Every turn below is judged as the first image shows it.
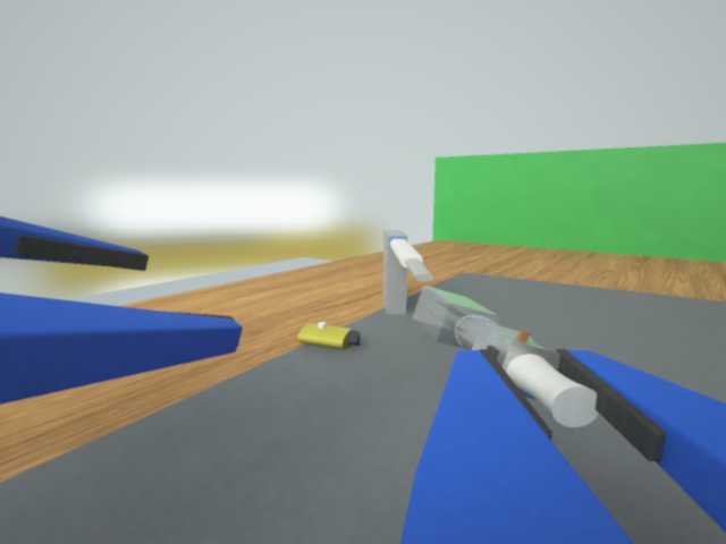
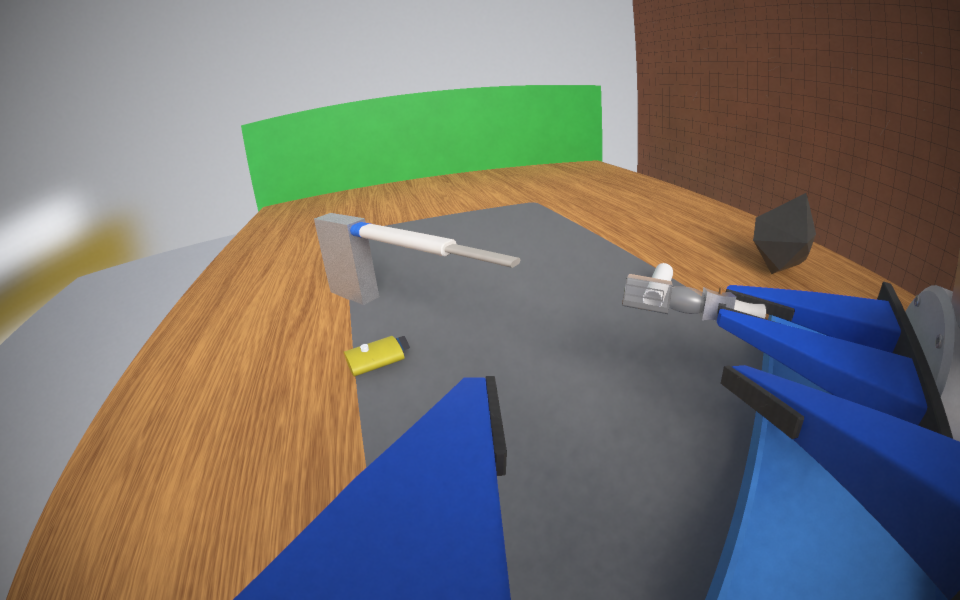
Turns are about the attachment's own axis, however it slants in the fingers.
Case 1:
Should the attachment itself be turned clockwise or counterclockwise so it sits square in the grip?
counterclockwise
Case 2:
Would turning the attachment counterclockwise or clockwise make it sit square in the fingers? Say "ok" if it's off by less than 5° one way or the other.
counterclockwise
